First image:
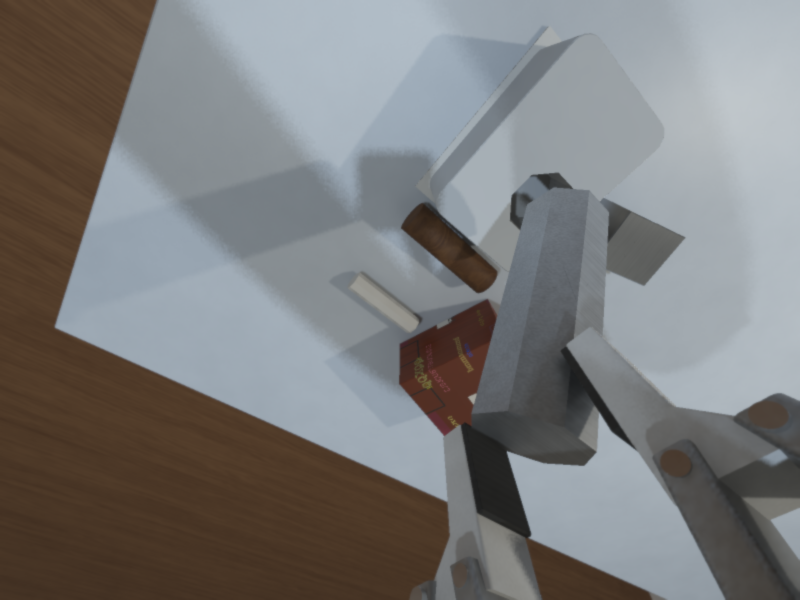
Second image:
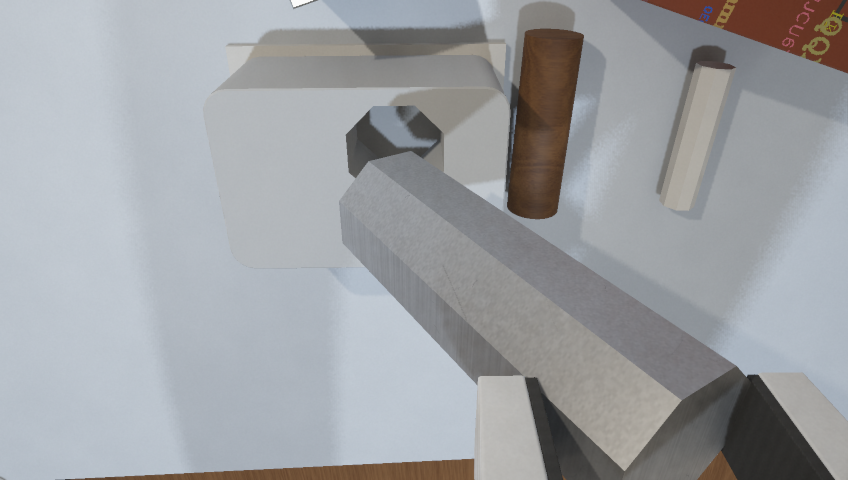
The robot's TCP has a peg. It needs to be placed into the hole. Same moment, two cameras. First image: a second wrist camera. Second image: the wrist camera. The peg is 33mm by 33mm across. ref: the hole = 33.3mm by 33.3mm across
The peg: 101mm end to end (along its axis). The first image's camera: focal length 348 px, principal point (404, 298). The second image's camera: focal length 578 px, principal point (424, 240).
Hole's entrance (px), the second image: (395, 153)
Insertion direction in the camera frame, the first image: [-0.01, -0.50, 0.87]
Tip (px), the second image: (391, 207)
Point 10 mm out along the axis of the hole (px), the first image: (548, 210)
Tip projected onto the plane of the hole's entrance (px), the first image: (537, 201)
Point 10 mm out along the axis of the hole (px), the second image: (394, 164)
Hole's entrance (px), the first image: (541, 205)
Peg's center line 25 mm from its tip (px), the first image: (557, 258)
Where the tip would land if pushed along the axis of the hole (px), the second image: (395, 163)
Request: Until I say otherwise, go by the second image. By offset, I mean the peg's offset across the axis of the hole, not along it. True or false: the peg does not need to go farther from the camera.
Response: True
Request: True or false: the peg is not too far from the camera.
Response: False
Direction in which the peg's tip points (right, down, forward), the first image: [0.36, -0.75, 0.55]
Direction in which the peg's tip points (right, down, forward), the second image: [-0.53, -0.45, 0.72]
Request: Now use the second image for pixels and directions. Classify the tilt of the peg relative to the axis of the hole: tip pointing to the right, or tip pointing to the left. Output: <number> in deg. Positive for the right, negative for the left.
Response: -32
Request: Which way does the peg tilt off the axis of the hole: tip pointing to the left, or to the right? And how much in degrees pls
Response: Left, 32°
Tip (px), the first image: (563, 220)
